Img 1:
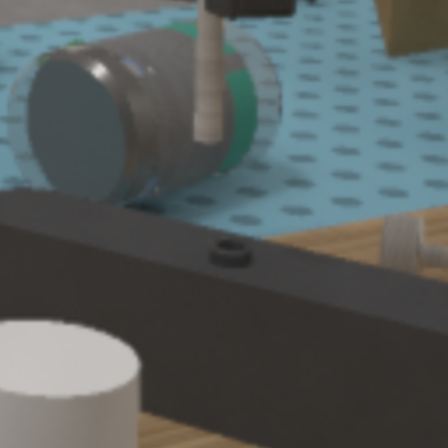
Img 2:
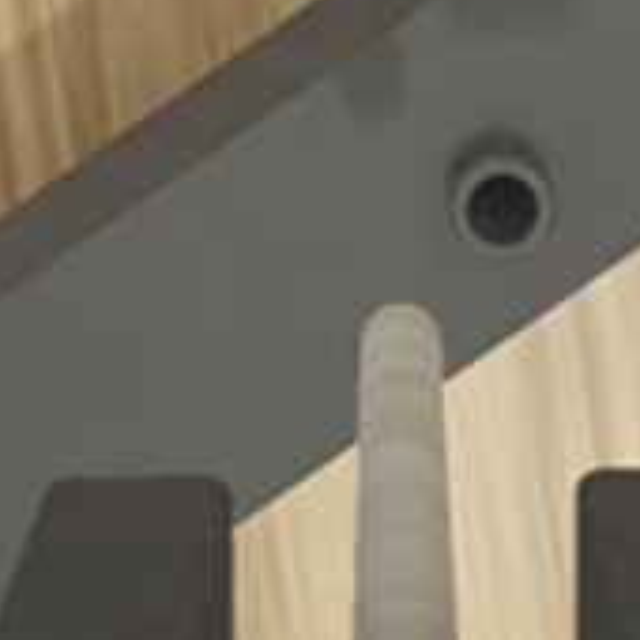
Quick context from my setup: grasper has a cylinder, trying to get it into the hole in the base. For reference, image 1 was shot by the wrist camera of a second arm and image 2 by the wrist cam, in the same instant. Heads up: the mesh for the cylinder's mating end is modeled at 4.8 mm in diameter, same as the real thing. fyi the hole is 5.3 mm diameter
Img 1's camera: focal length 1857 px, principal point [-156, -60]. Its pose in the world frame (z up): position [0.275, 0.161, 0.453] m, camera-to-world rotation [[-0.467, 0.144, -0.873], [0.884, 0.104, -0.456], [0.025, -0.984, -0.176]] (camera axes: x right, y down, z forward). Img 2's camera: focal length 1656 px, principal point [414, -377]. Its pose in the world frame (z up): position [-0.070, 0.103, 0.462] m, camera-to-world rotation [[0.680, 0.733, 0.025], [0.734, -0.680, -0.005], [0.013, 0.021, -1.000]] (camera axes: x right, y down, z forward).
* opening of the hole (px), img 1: [230, 245]
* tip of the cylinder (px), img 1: [208, 138]
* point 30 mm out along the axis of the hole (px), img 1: [241, 78]
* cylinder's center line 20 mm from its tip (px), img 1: [210, 28]
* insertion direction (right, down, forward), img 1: [-0.03, 0.98, 0.18]
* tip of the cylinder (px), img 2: [401, 342]
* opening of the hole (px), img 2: [502, 210]
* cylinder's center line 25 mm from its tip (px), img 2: [404, 614]
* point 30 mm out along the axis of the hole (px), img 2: [539, 422]
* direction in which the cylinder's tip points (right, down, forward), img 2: [-0.01, -0.06, 1.00]
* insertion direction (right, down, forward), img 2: [-0.01, -0.02, 1.00]
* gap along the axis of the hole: 17.4 mm
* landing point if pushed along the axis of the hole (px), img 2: [399, 230]
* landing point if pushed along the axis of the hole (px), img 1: [202, 232]
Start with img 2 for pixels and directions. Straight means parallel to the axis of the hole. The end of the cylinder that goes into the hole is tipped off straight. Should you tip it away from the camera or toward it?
away
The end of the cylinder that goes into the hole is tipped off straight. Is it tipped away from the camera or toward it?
toward
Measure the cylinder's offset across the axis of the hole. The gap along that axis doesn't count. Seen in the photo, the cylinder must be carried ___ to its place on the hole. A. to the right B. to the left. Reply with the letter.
A
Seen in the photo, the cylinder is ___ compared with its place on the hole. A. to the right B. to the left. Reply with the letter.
B
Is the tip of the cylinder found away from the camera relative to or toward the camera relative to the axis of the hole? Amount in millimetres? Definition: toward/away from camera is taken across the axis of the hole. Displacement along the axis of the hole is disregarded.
away, 0.8 mm
